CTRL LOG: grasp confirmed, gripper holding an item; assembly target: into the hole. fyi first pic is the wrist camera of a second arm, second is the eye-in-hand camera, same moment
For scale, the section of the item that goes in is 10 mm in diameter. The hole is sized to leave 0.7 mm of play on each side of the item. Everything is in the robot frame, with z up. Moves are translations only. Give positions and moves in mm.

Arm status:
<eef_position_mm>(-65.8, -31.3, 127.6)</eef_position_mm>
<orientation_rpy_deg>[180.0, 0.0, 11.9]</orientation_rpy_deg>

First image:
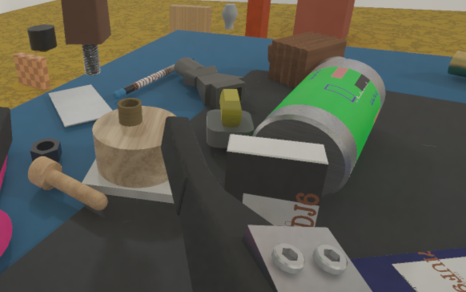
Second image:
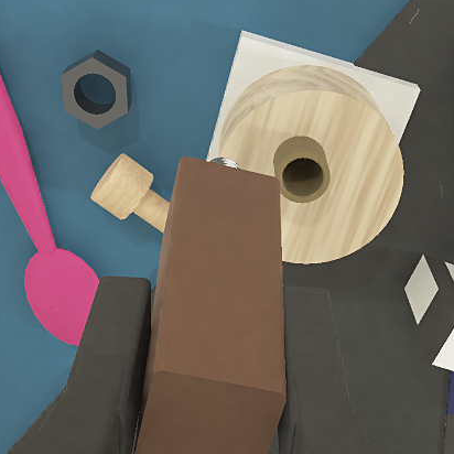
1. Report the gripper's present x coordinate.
-65.8 mm

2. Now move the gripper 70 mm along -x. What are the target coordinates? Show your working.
Now at (-65.8, -31.3, 127.6)
Move by (-70.0, 0.0, 0.0)
x: -65.8 - 70.0 = -135.8
y: -31.3 + 0.0 = -31.3
z: 127.6 + 0.0 = 127.6
=> (-135.8, -31.3, 127.6)

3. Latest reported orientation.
[180.0, 0.0, 11.9]
